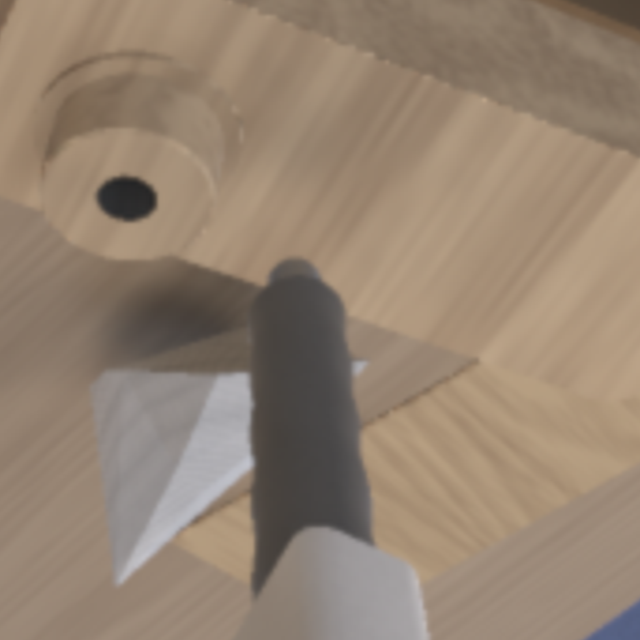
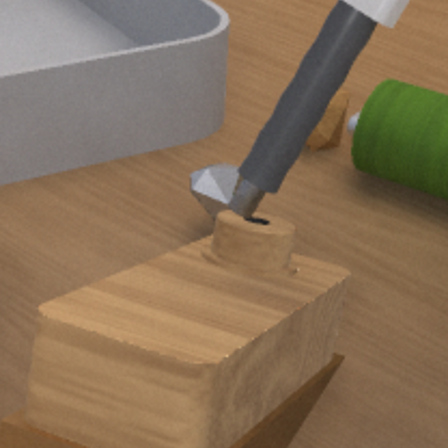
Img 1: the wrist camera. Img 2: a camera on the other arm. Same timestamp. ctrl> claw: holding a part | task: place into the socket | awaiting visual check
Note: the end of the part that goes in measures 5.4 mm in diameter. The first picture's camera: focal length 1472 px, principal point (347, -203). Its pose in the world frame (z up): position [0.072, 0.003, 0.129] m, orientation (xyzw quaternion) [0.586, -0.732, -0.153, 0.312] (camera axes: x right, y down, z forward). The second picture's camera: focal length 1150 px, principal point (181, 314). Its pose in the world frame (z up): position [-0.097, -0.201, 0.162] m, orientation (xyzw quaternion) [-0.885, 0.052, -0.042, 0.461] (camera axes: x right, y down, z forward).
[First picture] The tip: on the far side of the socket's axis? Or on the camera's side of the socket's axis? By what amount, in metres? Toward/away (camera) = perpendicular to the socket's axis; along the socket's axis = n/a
Far side, 0.0038 m
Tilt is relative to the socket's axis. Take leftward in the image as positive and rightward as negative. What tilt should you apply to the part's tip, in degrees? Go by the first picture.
-2°
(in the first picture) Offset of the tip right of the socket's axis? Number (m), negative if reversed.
0.0173
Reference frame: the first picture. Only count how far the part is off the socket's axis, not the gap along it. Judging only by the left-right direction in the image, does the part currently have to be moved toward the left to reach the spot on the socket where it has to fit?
Yes
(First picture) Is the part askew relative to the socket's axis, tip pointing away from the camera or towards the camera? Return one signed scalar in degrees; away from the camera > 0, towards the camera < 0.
20
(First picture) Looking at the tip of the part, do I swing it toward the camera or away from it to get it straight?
Toward
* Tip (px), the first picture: (293, 282)
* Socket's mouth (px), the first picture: (127, 198)
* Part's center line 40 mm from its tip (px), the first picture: (315, 563)
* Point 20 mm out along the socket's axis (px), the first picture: (95, 366)
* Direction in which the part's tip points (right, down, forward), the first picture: [-0.07, -0.18, 0.98]
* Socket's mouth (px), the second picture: (257, 220)
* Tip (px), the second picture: (239, 211)
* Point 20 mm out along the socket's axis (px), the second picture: (274, 130)
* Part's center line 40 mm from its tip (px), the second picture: (342, 37)
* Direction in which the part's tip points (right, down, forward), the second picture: [-0.48, 0.81, 0.35]
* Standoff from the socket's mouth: 0.0050 m
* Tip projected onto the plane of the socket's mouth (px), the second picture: (234, 235)
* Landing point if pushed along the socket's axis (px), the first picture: (295, 243)
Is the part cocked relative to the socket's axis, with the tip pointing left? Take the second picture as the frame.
Yes
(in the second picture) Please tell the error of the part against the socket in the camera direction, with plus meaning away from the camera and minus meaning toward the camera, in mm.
-17.2 mm
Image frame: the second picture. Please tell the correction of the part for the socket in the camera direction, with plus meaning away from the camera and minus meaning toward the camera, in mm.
+17.2 mm
